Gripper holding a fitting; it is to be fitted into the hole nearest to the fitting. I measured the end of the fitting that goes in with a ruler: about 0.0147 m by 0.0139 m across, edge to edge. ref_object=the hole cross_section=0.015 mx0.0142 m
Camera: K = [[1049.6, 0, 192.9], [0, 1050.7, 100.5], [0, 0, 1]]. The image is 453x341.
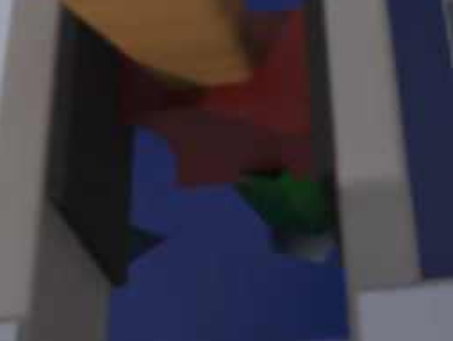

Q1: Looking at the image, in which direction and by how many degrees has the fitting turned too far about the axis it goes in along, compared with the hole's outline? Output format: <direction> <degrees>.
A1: clockwise 5

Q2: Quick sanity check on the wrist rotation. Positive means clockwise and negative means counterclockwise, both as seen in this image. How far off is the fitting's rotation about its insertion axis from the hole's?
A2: 5°

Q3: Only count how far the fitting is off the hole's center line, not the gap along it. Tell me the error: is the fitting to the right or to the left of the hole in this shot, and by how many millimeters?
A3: To the right, 1.8 millimeters

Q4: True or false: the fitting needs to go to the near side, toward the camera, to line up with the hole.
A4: False

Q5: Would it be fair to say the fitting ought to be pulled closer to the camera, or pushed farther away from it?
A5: pushed

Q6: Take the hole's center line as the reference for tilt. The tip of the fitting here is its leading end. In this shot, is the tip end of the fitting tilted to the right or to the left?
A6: It's tilted to the right.
